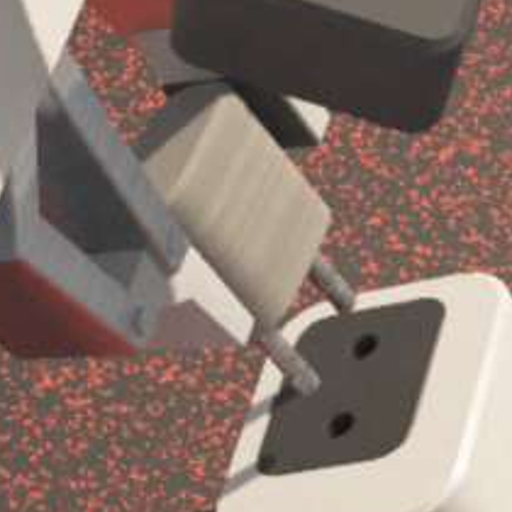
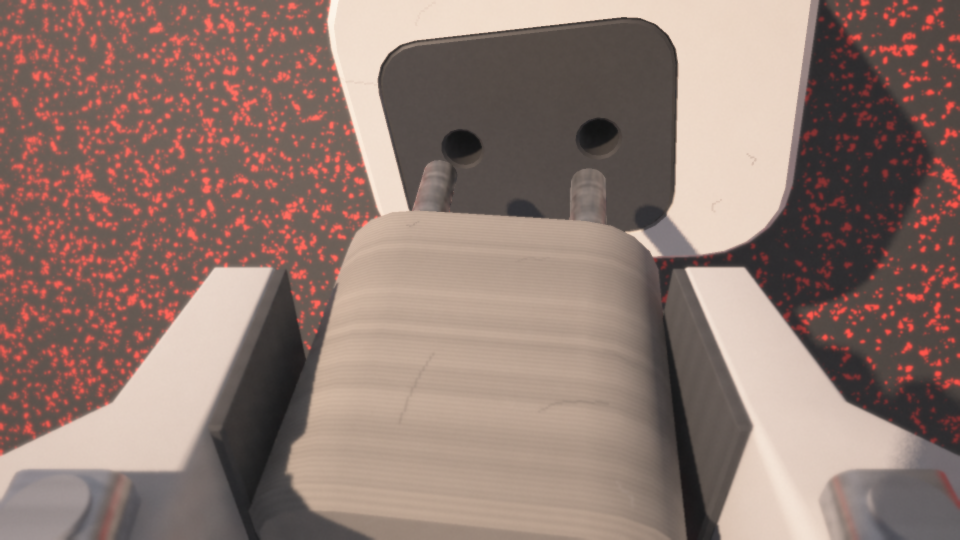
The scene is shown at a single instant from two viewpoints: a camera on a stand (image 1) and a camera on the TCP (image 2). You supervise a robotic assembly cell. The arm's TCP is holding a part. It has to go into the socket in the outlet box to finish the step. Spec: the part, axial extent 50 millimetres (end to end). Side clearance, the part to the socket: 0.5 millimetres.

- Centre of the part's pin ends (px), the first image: [330, 347]
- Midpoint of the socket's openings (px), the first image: [350, 385]
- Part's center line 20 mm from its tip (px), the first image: [265, 270]
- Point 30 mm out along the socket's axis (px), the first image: [272, 265]
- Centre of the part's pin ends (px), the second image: [514, 175]
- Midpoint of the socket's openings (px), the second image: [529, 144]
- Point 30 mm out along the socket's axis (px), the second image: [504, 277]
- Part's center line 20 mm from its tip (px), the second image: [499, 287]
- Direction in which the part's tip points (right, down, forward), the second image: [0.12, -0.70, 0.70]
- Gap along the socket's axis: 0.9 cm
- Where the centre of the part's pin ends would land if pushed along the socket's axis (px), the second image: [520, 145]
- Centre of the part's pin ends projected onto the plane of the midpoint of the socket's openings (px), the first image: [351, 380]

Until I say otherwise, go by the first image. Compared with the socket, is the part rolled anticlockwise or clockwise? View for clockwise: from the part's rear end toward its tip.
Clockwise

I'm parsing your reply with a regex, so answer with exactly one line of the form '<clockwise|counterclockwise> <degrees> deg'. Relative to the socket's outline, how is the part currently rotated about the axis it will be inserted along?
clockwise 9 deg

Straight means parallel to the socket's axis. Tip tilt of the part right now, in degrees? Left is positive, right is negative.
-6°

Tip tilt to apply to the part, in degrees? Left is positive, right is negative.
+6°

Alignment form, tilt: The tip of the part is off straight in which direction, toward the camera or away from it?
The tip is off straight by 4° toward the camera.

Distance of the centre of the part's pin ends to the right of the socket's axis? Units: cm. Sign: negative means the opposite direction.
0.1

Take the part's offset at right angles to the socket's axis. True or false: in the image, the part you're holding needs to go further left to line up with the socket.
True

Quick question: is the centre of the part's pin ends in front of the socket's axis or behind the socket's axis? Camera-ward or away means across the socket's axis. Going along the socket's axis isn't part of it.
Behind

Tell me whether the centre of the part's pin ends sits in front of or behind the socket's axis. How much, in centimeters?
Behind, 0.1 cm
